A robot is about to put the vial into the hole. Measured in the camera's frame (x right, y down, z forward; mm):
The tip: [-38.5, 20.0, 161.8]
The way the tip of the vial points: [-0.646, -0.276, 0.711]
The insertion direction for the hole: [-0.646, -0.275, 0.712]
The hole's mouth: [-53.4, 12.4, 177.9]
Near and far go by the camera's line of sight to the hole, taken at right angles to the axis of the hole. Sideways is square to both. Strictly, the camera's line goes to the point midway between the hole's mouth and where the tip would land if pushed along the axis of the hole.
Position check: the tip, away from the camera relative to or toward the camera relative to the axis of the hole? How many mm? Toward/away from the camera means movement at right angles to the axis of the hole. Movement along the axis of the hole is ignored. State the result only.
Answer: 1 mm away
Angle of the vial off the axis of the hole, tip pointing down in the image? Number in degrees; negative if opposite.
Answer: 0.0
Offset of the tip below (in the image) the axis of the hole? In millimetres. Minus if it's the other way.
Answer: 1
